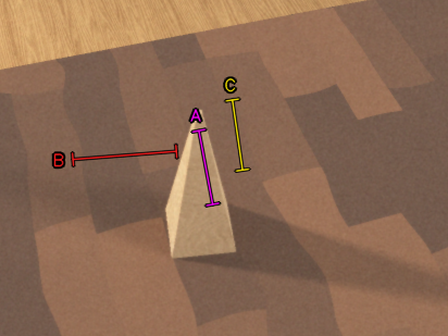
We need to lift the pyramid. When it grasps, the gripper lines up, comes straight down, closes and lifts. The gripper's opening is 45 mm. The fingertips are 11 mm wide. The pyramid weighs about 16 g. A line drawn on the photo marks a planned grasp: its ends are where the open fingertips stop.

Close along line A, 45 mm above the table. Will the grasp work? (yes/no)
yes
